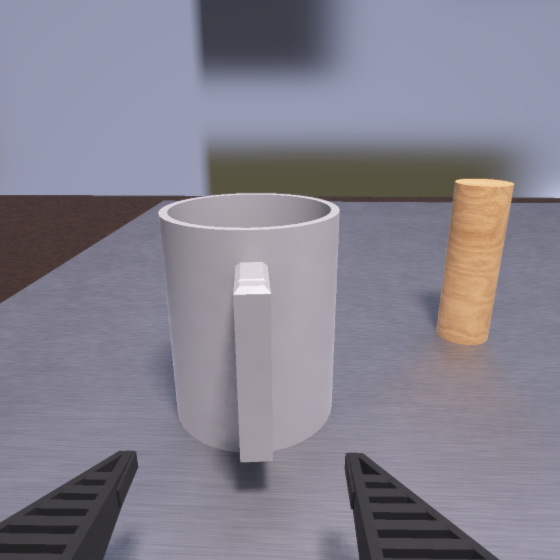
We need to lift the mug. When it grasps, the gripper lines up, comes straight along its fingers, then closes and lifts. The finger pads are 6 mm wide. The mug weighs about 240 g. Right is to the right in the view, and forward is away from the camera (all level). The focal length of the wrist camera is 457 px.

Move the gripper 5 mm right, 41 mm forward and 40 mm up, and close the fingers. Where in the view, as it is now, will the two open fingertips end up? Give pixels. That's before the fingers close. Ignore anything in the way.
(171, 285) and (347, 285)

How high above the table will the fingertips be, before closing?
84 mm

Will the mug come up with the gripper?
Yes.
